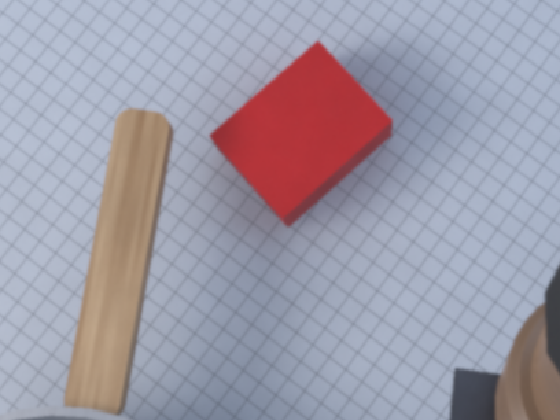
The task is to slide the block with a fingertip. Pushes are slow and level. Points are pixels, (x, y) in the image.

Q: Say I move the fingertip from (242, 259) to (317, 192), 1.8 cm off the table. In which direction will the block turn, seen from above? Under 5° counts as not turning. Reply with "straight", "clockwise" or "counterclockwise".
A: counterclockwise
